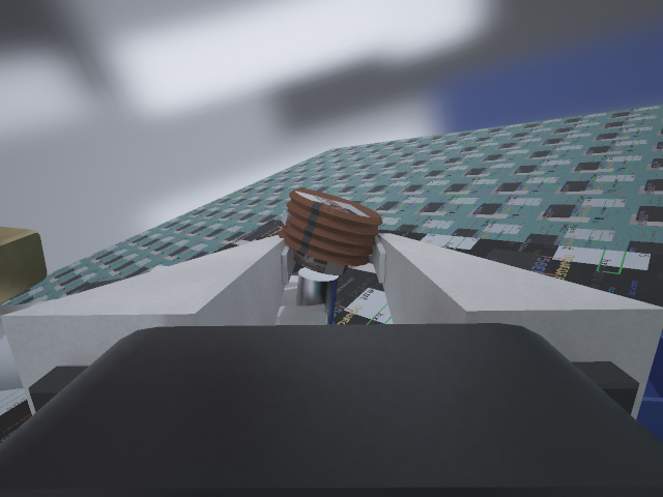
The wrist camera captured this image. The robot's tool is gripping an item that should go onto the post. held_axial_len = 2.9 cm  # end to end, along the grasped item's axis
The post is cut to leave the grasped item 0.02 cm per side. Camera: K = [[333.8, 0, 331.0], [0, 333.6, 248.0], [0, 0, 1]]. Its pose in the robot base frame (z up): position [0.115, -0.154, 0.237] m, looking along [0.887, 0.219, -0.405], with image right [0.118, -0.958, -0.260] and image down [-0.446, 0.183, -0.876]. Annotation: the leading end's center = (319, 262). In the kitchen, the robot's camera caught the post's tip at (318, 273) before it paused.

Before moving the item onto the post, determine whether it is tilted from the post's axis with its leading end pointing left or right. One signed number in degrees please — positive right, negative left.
-11
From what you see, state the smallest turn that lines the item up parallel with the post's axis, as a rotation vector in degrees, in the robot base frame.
[-10, -2, 2]
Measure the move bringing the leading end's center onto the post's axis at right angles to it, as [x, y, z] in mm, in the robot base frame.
[18.7, 2.9, -2.8]
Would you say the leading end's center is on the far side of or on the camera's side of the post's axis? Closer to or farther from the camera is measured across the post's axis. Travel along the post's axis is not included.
Camera's side
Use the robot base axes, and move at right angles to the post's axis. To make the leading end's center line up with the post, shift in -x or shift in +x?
+x
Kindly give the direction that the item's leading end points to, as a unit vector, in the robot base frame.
[-0.21, 0.50, -0.84]
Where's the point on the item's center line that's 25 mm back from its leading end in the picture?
(335, 211)
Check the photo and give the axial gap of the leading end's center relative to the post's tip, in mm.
12.5 mm
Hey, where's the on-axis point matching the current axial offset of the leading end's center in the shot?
(320, 250)
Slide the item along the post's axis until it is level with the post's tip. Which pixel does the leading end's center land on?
(316, 287)
